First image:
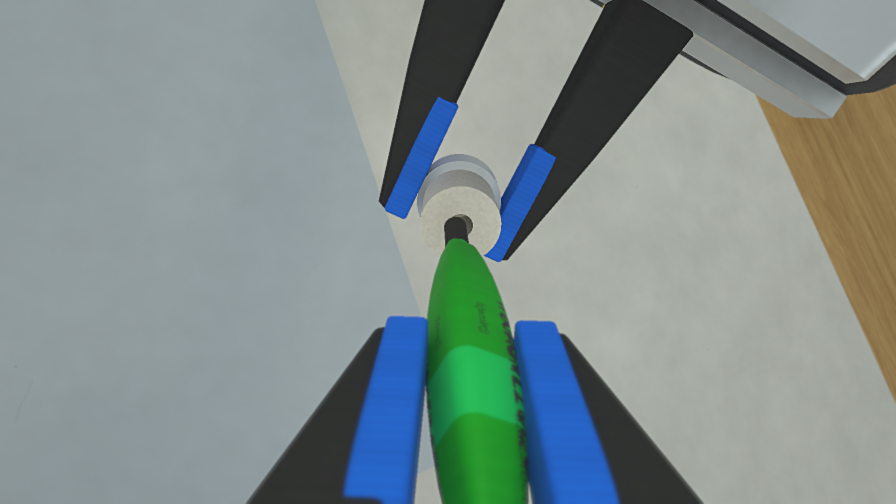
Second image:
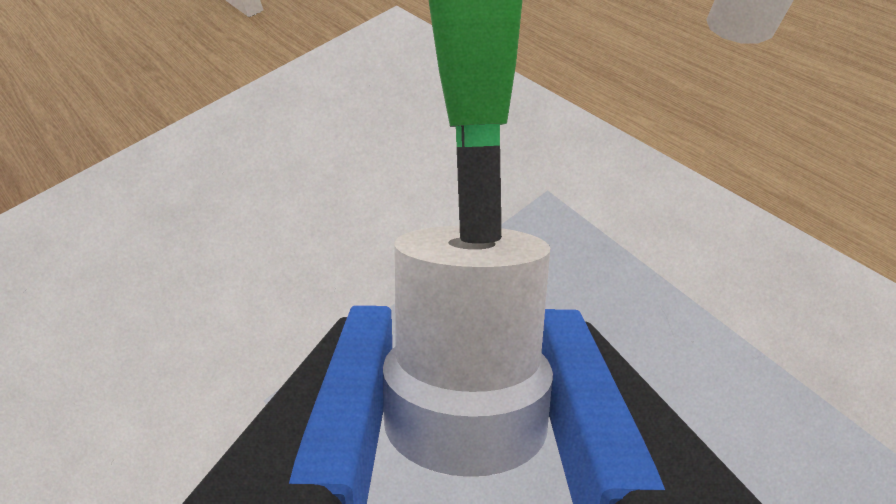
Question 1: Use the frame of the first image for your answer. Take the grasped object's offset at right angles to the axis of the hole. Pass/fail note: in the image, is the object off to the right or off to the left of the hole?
Off to the left
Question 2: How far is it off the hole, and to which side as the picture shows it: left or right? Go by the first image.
1.1 mm to the left
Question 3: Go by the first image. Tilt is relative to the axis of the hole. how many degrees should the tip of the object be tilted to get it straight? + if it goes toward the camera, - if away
-4°
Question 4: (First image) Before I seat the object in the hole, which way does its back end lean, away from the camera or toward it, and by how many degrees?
Away from the camera, by 4 degrees.
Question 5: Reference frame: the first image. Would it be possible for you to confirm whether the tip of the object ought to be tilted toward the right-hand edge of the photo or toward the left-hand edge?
It ought to be tilted toward the right-hand edge.
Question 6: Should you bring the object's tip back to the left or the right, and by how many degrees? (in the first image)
The right, 2°
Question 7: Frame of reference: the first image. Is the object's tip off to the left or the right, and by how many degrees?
The left, 2°
